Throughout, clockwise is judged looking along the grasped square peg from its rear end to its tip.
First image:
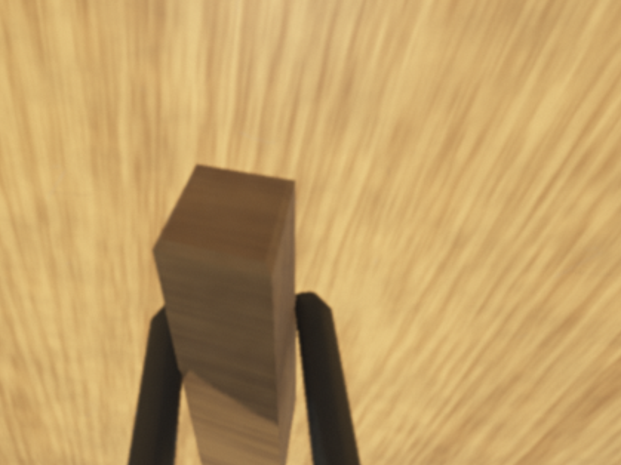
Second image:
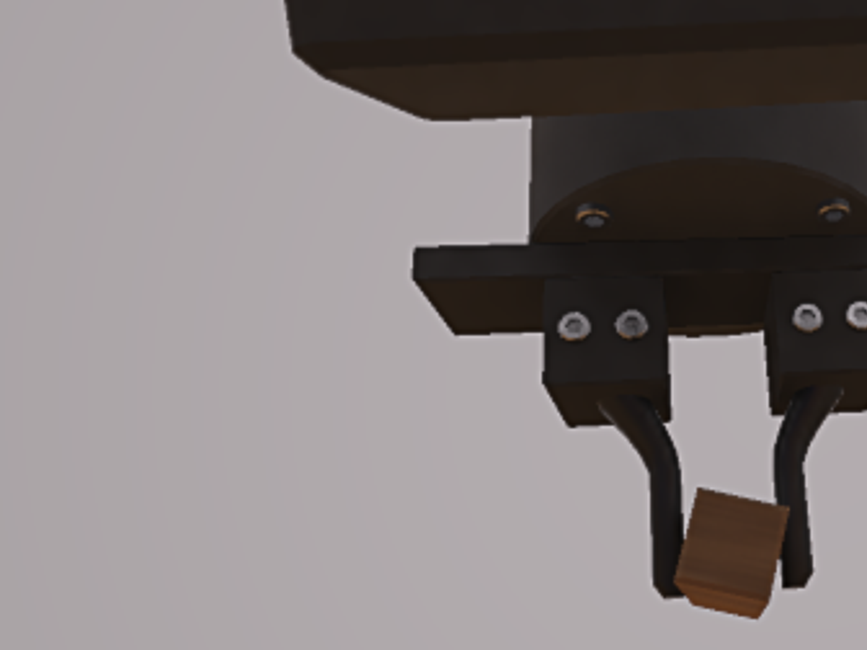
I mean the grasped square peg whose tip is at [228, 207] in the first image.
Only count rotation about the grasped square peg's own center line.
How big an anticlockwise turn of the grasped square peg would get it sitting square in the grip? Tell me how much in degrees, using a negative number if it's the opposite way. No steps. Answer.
-17
